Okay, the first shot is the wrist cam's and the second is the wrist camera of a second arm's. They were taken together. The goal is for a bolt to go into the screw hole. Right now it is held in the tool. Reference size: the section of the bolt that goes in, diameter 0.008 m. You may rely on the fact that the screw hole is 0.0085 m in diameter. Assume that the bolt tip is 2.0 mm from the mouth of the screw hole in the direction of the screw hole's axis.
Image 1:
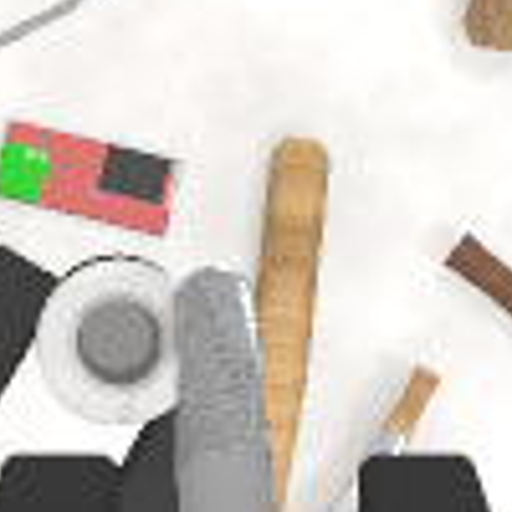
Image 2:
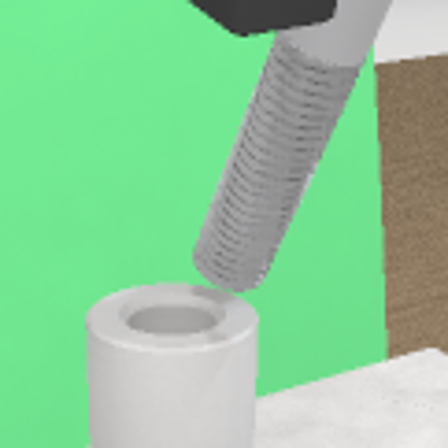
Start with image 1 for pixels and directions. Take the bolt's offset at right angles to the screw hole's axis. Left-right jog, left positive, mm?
9 mm
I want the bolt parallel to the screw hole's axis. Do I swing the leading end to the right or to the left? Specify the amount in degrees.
left, 1.6°
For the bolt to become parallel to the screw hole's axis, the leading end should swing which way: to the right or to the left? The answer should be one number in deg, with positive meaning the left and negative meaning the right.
1.6
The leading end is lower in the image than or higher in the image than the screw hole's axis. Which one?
higher
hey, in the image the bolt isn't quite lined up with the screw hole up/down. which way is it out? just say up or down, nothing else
up
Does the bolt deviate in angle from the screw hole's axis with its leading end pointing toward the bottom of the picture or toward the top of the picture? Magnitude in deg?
up, 30.8°
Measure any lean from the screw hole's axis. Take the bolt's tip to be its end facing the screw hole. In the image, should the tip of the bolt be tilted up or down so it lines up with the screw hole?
down
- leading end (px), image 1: (214, 299)
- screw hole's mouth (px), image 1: (119, 343)
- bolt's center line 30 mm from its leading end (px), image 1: (225, 487)
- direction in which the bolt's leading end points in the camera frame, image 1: [-0.05, -0.52, 0.85]
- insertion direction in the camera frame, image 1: [-0.09, -0.01, 1.00]
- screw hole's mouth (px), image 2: (172, 313)
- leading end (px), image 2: (229, 263)
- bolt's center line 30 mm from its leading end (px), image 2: (326, 33)
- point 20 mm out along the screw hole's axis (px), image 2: (172, 106)
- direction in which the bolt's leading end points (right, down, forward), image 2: [-0.24, 0.56, 0.79]
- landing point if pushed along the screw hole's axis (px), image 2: (229, 281)
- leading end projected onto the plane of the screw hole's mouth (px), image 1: (213, 299)
